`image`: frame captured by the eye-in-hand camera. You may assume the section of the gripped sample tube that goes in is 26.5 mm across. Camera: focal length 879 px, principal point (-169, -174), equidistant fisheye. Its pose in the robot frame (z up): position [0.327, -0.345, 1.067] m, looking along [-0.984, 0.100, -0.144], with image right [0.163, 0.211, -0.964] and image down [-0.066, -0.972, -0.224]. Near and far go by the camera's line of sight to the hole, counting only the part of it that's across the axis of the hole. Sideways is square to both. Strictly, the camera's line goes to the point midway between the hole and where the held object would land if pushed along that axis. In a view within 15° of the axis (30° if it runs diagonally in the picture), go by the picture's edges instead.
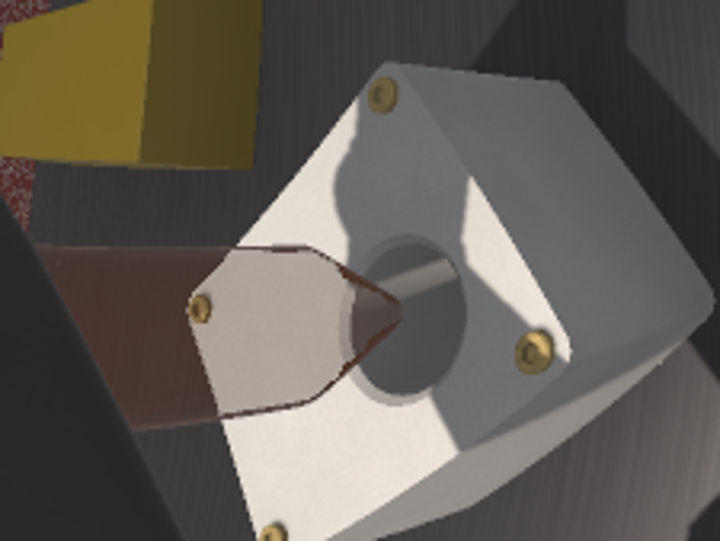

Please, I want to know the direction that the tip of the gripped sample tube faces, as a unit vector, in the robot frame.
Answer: [-0.03, 0.01, -1.00]

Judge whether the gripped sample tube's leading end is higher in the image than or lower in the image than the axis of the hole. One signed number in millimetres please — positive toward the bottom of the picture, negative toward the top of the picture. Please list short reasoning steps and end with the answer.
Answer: Tip at (387, 313), hole at (398, 320)
Gap along the axis ≈ 1.3 mm
Pushed straight in, it lands at (392, 312)
Its miss has a component of 8.7 px toward the top of the picture
Scale that way ≈ 5.65 px/mm
Offset = 8.7 / 5.65 = 1.5 mm
Answer: -1.5

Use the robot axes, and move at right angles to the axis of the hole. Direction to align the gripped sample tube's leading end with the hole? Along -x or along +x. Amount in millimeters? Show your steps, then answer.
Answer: Move toward the bottom of the picture ≈ 1.5 mm, along [0.45, -0.90, 0.00]
Move to the far side ≈ -1.5 mm, along [-0.90, -0.45, 0.00]
x: 1.5 × 0.45 + -1.5 × -0.9 = 2.0 mm
Answer: 2.0 mm +x

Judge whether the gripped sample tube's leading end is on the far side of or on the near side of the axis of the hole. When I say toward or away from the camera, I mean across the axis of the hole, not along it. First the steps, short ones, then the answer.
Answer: Tip at (387, 313), hole at (398, 320)
Gap along the axis ≈ 1.3 mm
Pushed straight in, it lands at (392, 312)
Its miss has a component of 6.3 px to the far side
Scale that way ≈ 4.24 px/mm
Offset = 6.3 / 4.24 = 1.5 mm
Answer: Far side

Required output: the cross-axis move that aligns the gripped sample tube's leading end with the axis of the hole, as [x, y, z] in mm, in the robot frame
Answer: [2.0, -0.7, 0.0]

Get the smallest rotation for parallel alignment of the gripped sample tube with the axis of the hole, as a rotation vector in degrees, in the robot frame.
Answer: [-1, -2, 0]

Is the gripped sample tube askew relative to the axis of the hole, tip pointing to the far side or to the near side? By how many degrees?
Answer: 1° to the far side

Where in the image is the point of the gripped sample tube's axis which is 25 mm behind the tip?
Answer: (285, 327)

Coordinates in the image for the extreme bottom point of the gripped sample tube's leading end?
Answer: (388, 332)

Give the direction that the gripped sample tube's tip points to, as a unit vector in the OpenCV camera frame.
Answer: [0.96, 0.21, 0.18]

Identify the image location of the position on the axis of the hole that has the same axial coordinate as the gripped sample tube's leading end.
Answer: (393, 321)

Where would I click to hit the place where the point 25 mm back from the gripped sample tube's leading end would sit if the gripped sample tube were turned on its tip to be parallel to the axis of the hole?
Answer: (283, 323)
